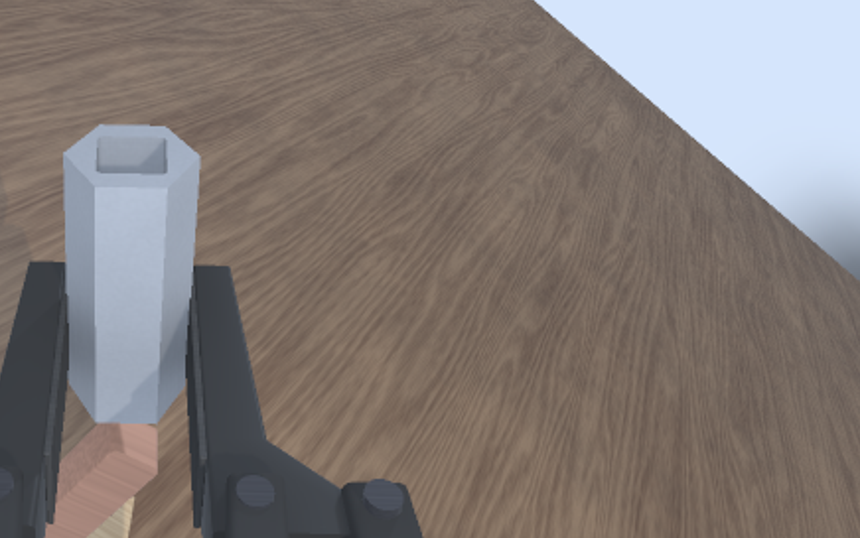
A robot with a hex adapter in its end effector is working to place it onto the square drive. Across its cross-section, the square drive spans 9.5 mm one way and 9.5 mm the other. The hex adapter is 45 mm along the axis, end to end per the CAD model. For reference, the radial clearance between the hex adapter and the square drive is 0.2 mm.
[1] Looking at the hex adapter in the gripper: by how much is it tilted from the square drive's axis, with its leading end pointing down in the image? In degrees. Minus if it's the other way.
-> +29

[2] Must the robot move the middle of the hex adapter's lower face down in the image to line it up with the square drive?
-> Yes

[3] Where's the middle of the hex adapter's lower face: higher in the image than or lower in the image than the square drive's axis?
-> Higher

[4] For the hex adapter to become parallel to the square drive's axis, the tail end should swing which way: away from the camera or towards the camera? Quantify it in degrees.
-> 17° away

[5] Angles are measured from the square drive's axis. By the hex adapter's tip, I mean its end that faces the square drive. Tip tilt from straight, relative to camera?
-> 17° away from the camera.

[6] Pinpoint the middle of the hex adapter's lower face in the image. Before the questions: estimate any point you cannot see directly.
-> [126, 385]

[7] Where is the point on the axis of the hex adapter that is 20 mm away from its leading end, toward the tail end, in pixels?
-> [128, 292]

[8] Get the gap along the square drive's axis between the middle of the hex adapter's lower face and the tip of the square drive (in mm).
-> 5.2

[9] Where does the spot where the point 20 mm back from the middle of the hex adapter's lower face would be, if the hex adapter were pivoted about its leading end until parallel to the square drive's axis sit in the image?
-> [197, 314]

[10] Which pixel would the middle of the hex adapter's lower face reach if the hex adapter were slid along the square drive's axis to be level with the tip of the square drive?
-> [109, 403]
